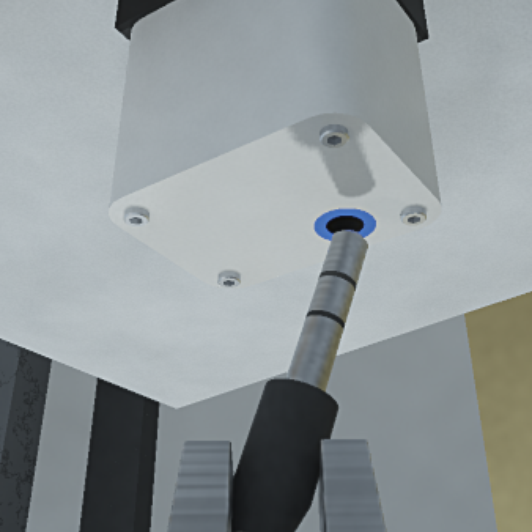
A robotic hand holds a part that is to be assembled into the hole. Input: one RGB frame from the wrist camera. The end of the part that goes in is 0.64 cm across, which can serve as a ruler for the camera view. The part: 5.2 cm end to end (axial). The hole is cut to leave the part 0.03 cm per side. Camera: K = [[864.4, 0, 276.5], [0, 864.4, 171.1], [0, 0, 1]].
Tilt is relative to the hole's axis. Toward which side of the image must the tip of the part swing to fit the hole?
Left
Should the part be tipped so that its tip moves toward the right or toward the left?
Its tip should move toward the left.
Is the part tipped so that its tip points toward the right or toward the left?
Its tip points toward the right.
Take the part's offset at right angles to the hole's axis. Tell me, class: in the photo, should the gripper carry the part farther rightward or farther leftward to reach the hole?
It should carry it farther leftward.
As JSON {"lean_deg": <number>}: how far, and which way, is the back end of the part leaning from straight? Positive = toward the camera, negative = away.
{"lean_deg": 3}
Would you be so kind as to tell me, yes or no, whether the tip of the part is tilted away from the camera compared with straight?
Yes
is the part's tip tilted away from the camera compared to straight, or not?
yes
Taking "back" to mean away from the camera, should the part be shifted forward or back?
back
